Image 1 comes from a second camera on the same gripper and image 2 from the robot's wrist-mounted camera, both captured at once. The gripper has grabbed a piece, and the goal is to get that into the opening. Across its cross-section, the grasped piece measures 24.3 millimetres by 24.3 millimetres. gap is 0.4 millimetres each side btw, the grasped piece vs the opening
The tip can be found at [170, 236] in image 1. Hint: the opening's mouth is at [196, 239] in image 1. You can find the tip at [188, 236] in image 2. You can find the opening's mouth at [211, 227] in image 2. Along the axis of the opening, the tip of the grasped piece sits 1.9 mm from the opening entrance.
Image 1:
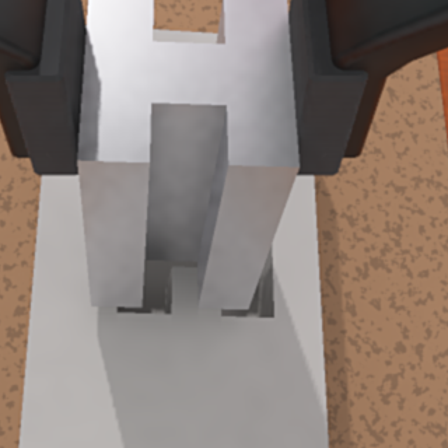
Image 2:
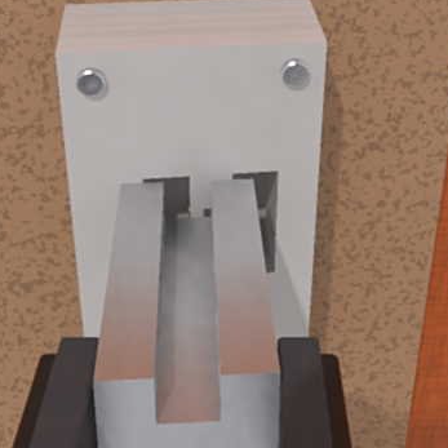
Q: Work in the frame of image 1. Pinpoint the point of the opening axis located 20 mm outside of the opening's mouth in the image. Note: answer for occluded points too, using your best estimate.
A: [212, 195]
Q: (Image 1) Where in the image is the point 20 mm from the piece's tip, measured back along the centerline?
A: [177, 177]
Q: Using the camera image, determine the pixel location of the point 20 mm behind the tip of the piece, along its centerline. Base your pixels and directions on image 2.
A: [188, 312]
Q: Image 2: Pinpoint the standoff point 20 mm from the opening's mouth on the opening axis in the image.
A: [220, 310]
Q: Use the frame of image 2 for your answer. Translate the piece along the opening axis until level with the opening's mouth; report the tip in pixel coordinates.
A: [188, 229]
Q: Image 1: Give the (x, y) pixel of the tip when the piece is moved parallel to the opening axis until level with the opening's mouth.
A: [169, 239]
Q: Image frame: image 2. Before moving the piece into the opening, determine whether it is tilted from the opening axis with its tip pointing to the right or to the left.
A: Right
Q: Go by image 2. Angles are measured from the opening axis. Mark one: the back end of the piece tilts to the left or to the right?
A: left
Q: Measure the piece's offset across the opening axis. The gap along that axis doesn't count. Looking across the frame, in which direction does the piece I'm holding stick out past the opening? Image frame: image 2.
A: To the left.
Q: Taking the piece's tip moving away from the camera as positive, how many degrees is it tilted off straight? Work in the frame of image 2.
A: 6°
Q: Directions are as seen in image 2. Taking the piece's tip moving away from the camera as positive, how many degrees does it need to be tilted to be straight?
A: -6°
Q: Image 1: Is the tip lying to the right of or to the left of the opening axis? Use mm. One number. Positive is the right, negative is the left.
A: -4.2
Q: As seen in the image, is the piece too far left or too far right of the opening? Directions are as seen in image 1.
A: Too far left
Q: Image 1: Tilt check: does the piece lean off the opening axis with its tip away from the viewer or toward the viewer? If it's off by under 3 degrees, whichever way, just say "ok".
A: Toward
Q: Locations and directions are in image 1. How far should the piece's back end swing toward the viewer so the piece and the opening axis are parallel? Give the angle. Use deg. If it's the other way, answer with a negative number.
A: 5
